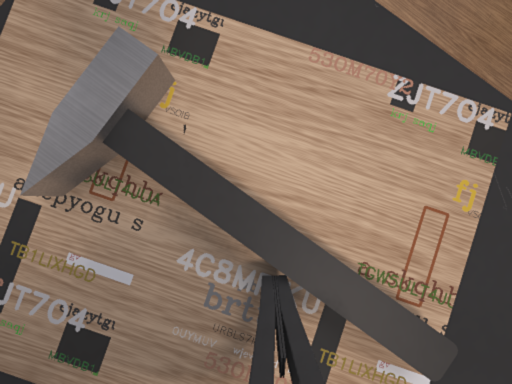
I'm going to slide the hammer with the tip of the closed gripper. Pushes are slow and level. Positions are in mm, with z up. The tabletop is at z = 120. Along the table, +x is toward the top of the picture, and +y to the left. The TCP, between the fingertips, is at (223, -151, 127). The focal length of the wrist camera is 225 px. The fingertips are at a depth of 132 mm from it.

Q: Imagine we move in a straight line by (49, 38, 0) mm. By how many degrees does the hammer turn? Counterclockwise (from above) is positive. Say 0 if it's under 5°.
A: 12

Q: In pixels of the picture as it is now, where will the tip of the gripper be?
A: (210, 202)

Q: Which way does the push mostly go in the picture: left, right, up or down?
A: up

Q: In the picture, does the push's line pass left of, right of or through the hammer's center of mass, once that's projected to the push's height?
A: Right of it

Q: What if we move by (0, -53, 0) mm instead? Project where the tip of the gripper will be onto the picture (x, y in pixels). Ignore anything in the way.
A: (364, 285)
